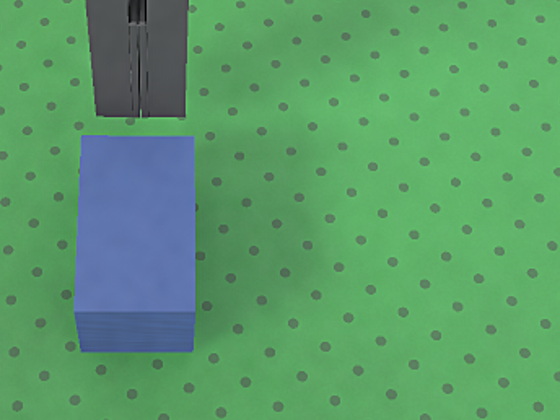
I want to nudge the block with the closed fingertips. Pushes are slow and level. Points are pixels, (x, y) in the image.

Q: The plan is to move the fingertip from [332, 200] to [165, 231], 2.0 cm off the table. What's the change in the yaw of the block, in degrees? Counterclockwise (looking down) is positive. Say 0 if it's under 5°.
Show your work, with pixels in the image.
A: In the image, it goes mostly left.
The center of mass is at [137, 244]. Projected to the push's height, it's at [136, 234].
The push's line passes through the center of mass.
Pushing left, through the center of mass, slides it with almost no turn.
Answer: 0
